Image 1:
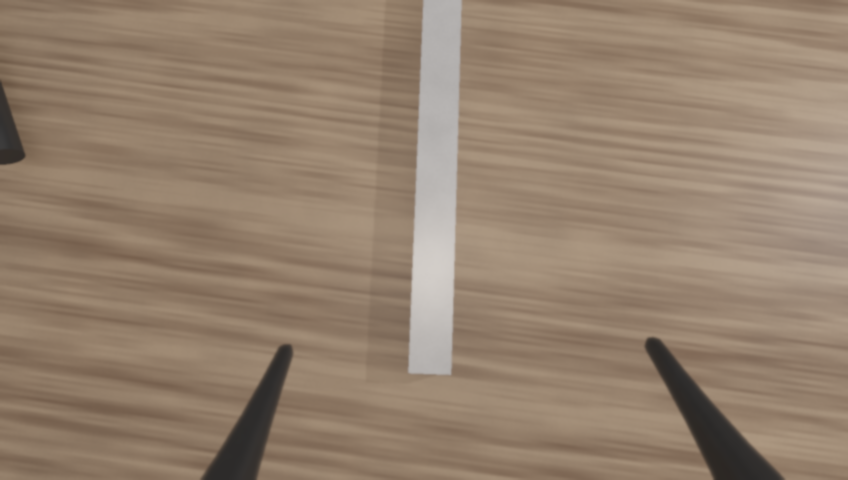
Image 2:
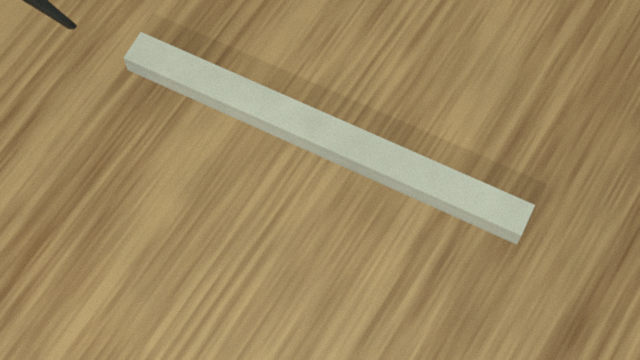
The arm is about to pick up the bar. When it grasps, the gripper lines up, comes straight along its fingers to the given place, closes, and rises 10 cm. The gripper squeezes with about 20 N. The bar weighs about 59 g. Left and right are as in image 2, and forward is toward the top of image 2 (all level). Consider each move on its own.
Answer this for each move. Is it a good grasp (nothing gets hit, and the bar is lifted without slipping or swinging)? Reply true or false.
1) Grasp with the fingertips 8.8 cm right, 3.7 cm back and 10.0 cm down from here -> false
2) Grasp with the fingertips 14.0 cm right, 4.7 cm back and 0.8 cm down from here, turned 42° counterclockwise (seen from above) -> false
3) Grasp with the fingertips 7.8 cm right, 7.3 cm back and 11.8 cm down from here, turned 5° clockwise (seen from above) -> false
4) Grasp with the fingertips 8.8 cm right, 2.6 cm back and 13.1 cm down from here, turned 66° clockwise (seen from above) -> false
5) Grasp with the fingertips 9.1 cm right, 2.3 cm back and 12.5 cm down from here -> false
